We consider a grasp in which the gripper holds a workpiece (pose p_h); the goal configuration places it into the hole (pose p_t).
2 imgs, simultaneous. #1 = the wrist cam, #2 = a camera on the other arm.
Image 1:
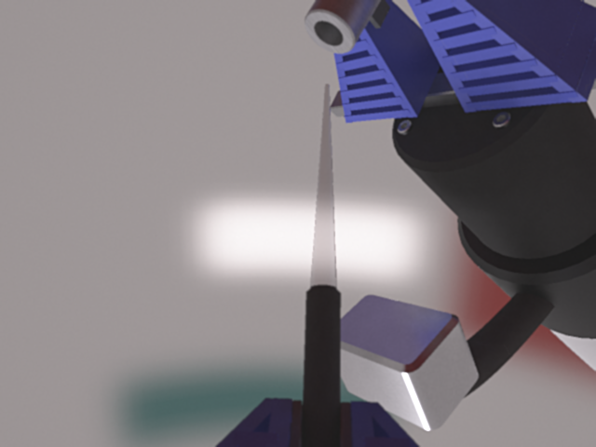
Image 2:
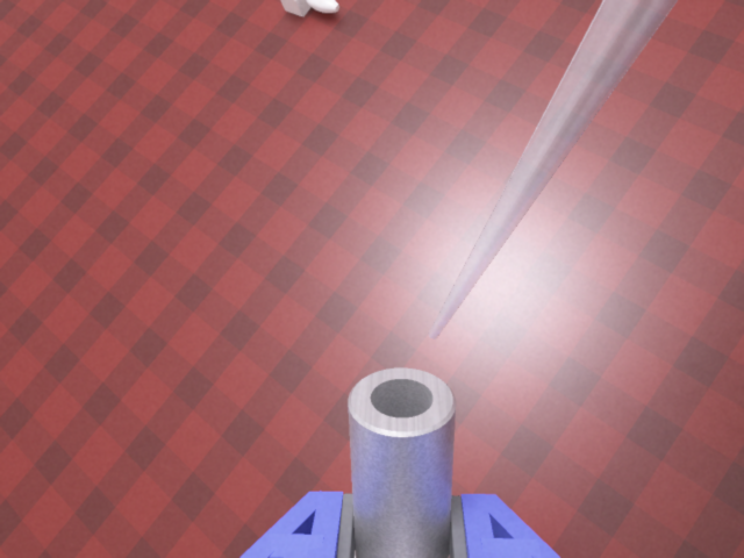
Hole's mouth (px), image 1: (328,33)
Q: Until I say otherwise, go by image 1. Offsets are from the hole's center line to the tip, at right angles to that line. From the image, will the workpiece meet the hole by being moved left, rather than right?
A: Yes
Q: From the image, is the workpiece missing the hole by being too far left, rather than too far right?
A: No
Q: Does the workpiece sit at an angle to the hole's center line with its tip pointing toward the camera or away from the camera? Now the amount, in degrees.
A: Away, 11 deg
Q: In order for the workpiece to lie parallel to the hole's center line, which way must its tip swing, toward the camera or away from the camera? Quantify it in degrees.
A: Toward, 11 deg
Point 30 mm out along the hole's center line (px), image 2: (401,160)
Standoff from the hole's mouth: 12.1 mm
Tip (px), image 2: (432,335)
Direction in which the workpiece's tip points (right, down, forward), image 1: [0.04, -0.93, 0.36]
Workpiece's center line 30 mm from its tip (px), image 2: (586,86)
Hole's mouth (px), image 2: (401,397)
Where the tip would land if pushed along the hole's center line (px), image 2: (430,423)
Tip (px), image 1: (327,85)
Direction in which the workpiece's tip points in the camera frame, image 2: [-0.32, 0.69, 0.65]
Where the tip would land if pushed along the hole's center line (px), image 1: (350,45)
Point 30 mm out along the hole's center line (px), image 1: (267,134)
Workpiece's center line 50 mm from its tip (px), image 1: (323,299)
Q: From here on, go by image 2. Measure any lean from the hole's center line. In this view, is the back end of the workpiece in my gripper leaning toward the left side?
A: No
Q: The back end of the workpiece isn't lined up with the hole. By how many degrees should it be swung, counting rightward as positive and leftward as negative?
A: -21°
